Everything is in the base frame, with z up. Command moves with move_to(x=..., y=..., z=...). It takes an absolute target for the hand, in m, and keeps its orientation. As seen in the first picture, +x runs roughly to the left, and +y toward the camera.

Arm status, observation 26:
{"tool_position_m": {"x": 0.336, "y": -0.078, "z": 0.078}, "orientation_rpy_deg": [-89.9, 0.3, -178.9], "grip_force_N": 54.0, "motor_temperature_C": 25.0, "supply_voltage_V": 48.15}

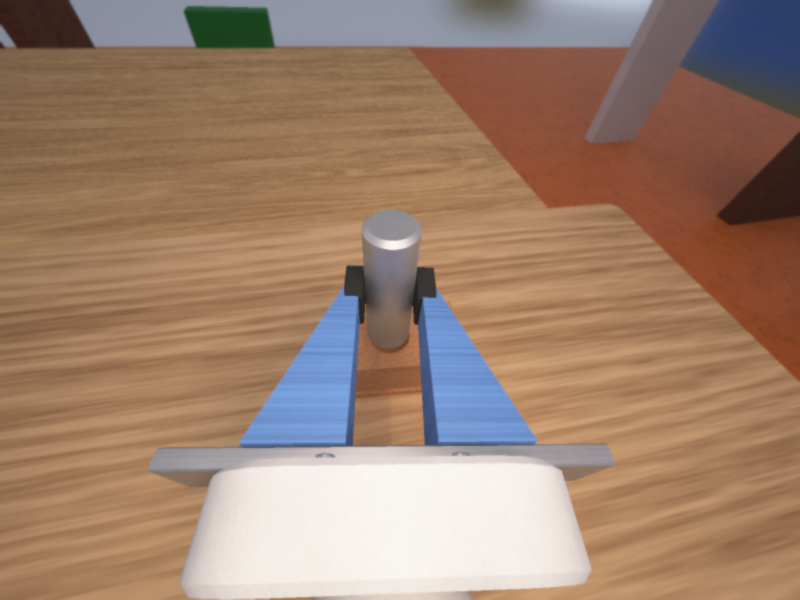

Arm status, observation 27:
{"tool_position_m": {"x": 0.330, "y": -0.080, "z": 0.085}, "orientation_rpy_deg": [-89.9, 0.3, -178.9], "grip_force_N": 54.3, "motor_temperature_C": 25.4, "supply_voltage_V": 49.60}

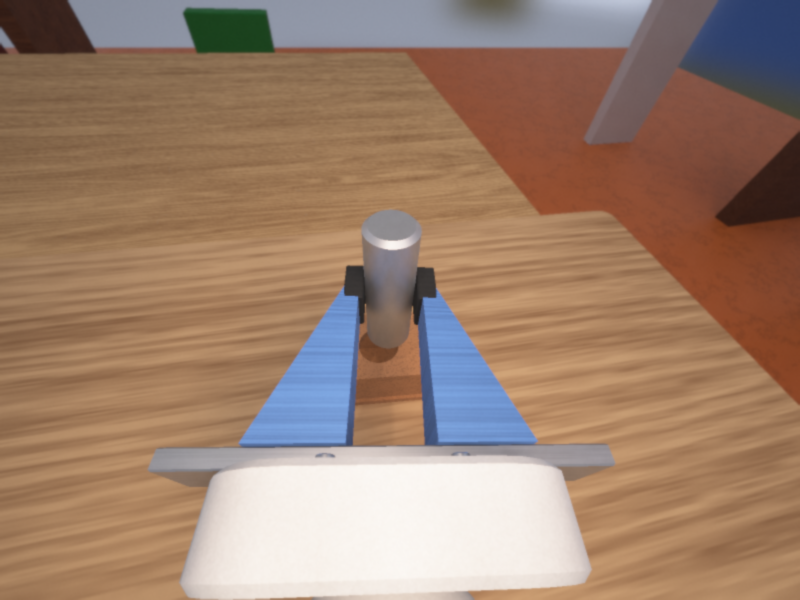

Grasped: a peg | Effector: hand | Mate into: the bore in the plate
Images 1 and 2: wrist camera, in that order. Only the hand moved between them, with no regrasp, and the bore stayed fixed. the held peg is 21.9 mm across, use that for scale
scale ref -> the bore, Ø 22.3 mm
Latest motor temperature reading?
25.4 C
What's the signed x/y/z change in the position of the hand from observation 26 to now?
{"x": -0.006, "y": -0.002, "z": 0.007}
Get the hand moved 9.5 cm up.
move_to(x=0.330, y=-0.080, z=0.180)
